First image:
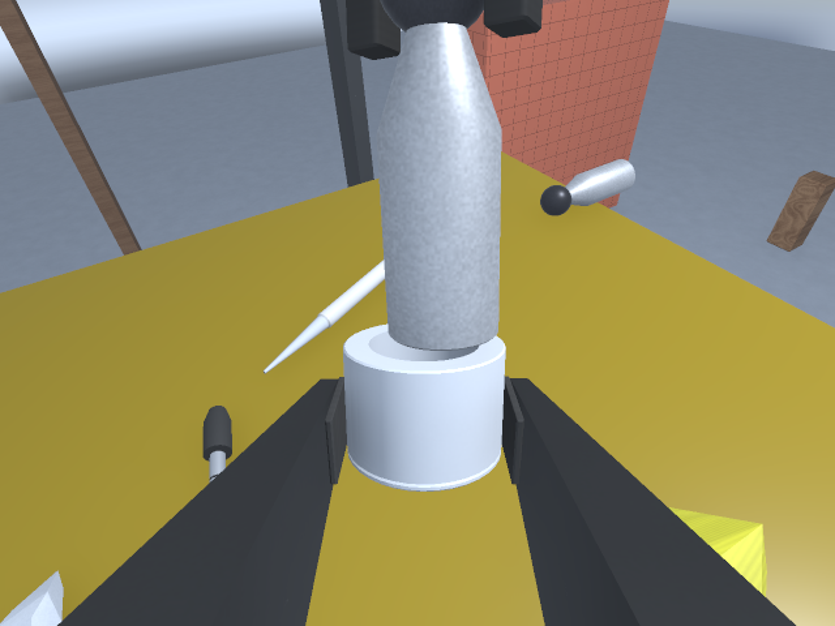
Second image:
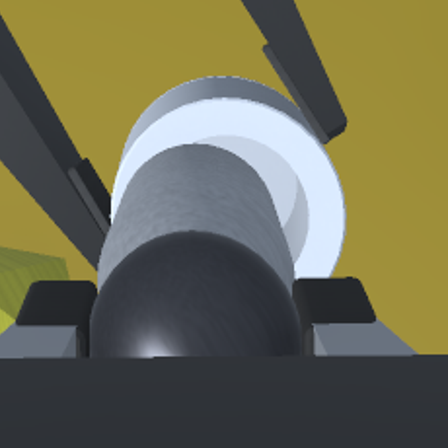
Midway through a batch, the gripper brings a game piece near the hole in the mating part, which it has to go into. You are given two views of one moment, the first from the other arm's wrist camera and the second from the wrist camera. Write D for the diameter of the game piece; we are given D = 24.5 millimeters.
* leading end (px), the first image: (443, 330)
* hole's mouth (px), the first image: (424, 342)
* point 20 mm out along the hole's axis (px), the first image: (423, 255)
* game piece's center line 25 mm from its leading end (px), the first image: (440, 217)
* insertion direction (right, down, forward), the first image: [0.00, 0.97, 0.25]
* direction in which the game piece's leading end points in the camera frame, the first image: [0.04, 0.95, 0.31]
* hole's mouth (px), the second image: (227, 216)
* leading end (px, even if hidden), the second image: (197, 223)
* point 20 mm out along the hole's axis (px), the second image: (231, 250)
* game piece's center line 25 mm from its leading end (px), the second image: (196, 255)
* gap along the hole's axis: 3.5 mm
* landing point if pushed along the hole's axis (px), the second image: (196, 217)
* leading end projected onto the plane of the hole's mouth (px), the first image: (442, 345)

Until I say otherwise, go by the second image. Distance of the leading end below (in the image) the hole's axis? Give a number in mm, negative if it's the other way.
+0.4

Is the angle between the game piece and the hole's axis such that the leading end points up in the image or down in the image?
down

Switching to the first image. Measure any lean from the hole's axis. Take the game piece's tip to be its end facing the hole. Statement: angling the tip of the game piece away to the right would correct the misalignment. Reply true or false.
false

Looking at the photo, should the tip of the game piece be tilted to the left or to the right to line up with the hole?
To the left.
